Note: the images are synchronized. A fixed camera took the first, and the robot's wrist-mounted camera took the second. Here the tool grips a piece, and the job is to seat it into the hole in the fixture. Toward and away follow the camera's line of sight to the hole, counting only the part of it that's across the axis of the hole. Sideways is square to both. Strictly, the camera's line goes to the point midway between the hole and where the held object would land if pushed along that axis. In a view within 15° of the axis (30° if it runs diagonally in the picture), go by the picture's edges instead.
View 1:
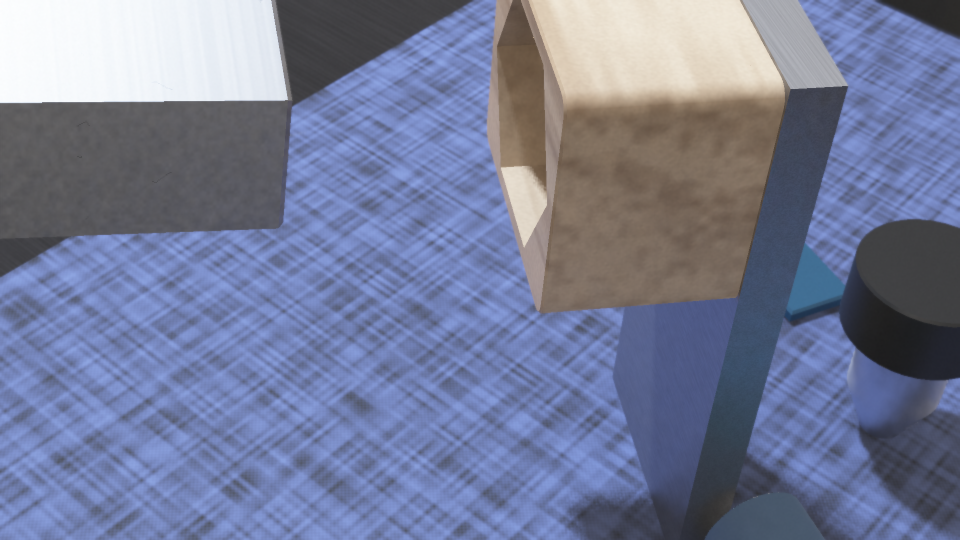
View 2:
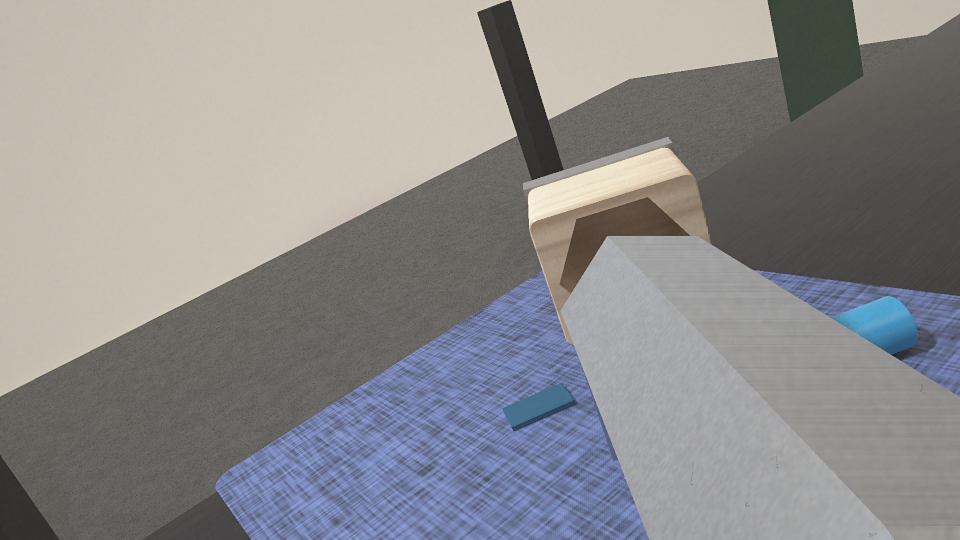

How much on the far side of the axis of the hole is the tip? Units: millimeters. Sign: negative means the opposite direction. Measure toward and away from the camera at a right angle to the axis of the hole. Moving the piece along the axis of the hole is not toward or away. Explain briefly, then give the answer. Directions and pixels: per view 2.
View 2: tip at (647, 309), hole at (628, 264)
View 1: tip at (265, 112), hole at (520, 120)
Let g be the gap along the axis, d the offset away from view 2's camera, and s the offset to the right in view 2
s ≈ 0.5 mm
In view 2 it looks 11.7 mm out along the axis: 0.39 g + 0.92 d = 11.7
In view 1 it looks 39.1 mm out along the axis: 0.98 g + 0.11 d - 0.17 s = 39.1
Solving: g = 40.5 mm, d = -4.4 mm
Answer: -4.4
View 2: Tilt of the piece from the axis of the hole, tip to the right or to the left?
left
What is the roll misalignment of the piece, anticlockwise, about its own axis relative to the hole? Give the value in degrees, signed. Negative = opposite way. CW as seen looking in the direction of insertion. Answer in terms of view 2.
-19
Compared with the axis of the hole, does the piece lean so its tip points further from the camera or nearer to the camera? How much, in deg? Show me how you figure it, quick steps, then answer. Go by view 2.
If it were straight, the piece would be seen about 27° from end-on
It's seen about 21° from end-on
Its rear end leans 27 - 21 = 6° nearer to the camera, so its tip points further from the camera
Answer: further, 6 deg
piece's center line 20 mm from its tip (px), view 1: (133, 113)
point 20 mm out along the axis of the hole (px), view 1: (396, 128)
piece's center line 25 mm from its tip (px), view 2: (675, 344)
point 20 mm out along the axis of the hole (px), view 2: (638, 292)
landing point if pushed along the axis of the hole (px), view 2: (624, 250)
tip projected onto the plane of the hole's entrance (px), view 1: (522, 97)
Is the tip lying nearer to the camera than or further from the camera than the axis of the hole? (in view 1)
nearer
